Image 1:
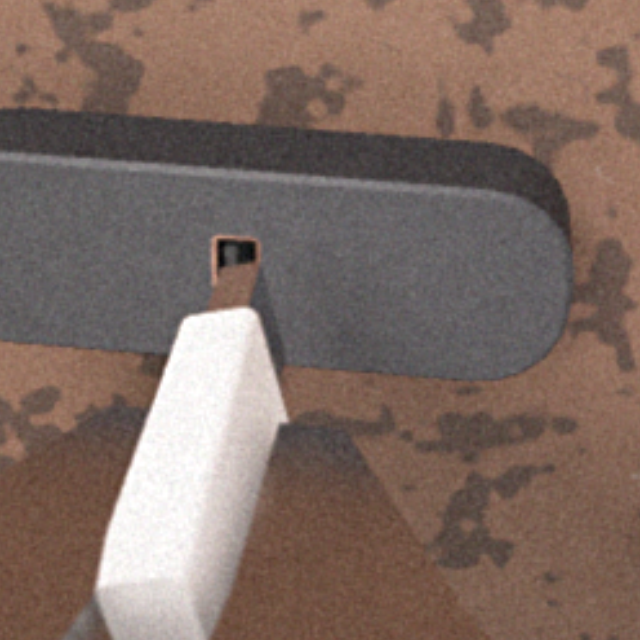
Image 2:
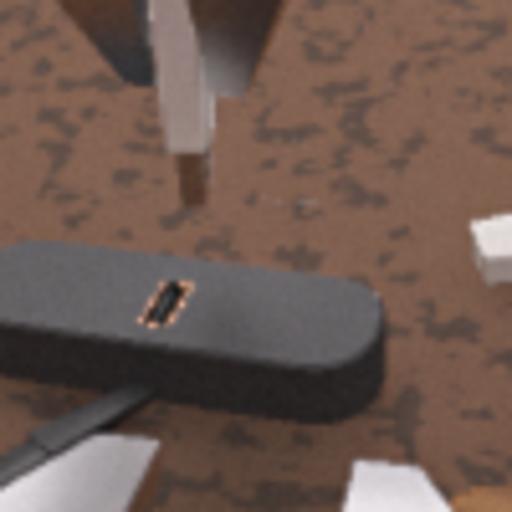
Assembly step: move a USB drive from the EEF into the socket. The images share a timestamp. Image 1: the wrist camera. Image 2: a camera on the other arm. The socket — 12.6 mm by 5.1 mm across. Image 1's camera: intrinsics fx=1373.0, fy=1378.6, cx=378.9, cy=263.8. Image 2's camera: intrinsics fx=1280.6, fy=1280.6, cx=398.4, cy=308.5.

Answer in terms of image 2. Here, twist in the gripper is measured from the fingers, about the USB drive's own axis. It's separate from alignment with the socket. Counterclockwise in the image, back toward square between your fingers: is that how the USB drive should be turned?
No
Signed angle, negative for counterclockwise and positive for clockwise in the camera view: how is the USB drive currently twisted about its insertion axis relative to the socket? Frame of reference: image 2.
-14°
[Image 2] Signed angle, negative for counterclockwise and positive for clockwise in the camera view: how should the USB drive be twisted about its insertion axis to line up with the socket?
14°
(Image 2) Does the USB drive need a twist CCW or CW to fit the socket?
It needs a 14° twist CW.
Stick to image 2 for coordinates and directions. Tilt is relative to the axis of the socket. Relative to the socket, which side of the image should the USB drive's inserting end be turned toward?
Right
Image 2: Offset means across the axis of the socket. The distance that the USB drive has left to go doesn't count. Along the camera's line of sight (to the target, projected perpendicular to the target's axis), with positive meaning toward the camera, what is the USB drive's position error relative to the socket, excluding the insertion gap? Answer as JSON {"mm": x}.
{"mm": -5}
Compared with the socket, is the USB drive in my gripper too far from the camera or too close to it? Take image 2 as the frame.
It's too far from the camera.
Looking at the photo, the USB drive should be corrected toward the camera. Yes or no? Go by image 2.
Yes
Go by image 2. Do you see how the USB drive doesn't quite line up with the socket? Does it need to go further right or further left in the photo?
It needs to go further left.
